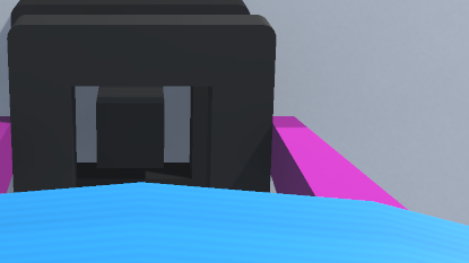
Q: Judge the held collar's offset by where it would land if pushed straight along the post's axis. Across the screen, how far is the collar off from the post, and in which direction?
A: 1.9 mm to the right
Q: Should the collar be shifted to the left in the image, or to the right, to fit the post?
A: It should be shifted to the left.
